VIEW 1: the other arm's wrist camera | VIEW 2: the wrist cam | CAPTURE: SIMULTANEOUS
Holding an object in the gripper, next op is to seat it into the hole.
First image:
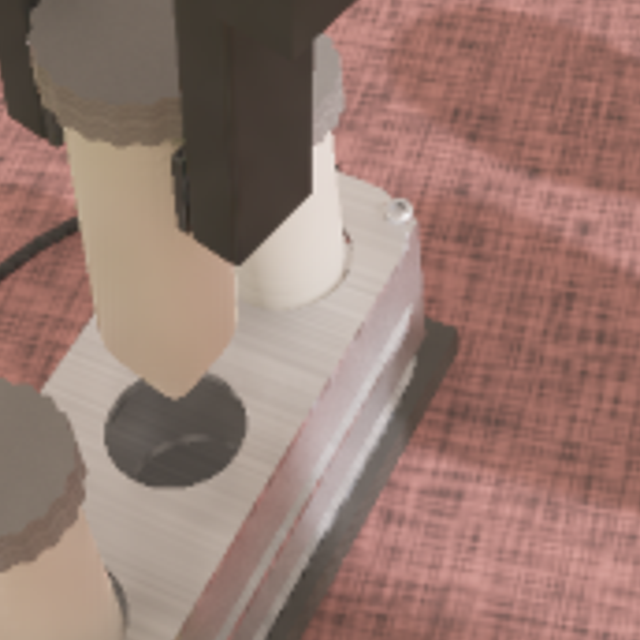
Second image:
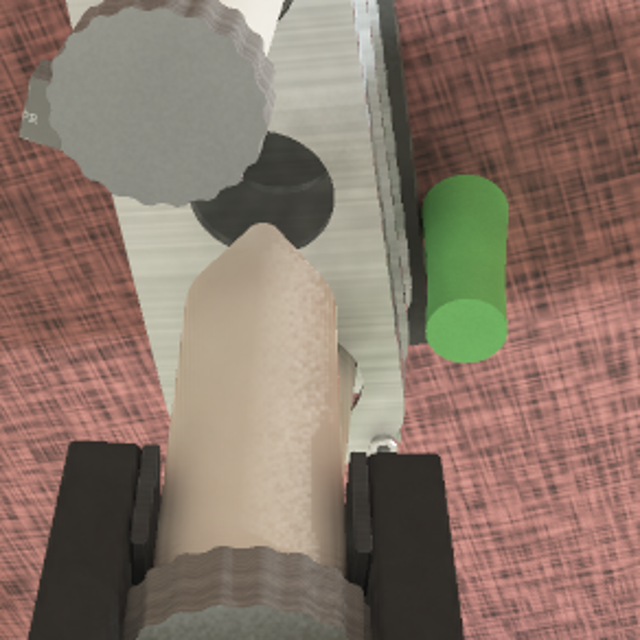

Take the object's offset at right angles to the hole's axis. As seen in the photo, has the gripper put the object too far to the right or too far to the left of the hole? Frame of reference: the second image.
It has put it too far to the right.
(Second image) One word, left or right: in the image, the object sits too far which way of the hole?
right
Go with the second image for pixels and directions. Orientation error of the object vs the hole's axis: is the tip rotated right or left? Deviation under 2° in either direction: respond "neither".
Left
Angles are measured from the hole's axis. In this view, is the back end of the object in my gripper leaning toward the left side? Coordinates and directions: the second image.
No
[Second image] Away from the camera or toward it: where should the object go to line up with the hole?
Away from it
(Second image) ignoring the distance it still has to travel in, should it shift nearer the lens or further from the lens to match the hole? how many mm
further from the lens, 1.3 mm
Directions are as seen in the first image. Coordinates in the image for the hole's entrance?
[175, 427]
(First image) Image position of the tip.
[175, 383]
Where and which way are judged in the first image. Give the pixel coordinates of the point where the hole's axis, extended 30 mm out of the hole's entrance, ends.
[150, 334]
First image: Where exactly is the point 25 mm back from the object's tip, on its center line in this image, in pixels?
[166, 308]
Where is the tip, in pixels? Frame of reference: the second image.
[263, 237]
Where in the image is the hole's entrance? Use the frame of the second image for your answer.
[260, 195]
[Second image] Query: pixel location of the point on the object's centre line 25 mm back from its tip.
[260, 321]
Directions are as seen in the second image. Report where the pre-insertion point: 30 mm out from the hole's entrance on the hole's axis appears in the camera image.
[237, 285]
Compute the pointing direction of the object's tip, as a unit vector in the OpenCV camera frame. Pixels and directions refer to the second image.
[0.03, -0.40, 0.92]
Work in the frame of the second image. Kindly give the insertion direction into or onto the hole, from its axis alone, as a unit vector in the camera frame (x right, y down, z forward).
[0.14, -0.40, 0.91]
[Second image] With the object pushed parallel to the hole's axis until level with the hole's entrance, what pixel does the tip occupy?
[274, 192]
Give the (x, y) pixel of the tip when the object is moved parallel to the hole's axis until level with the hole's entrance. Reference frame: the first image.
[187, 430]
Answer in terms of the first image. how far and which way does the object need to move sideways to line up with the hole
2.2 mm left
